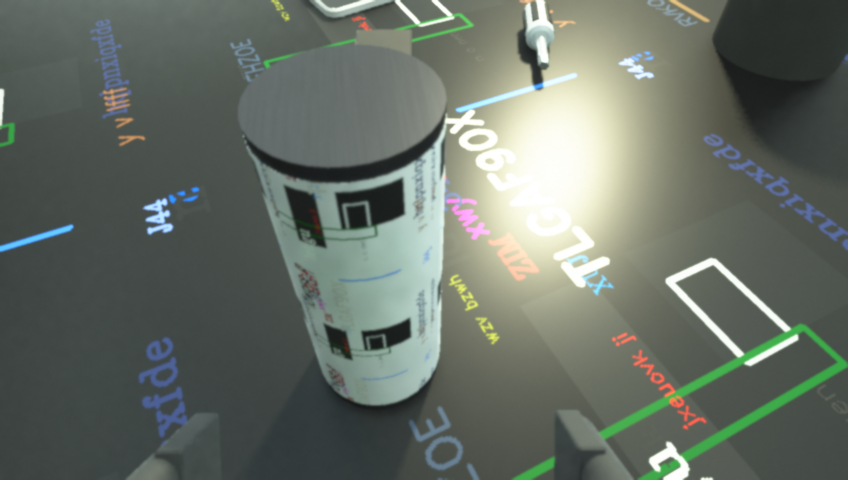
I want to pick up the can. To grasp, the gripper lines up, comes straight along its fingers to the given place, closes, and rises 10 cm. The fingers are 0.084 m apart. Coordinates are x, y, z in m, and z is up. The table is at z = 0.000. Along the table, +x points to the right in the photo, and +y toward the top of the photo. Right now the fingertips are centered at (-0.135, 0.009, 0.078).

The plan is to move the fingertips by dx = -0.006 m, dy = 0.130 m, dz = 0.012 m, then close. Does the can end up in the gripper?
Yes

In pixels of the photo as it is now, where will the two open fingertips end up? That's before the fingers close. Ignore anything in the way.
(278, 104) and (491, 102)

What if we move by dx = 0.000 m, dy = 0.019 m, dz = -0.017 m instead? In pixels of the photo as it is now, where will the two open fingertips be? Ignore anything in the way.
(254, 404) and (533, 401)
